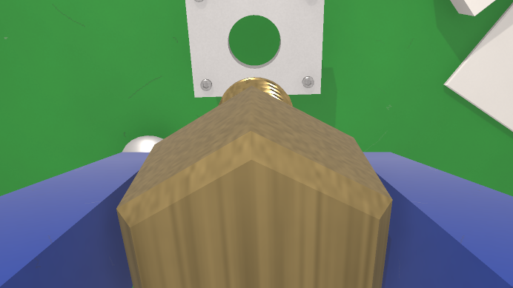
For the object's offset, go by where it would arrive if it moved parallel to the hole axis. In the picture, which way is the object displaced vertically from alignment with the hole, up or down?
Down
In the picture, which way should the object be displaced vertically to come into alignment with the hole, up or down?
Up
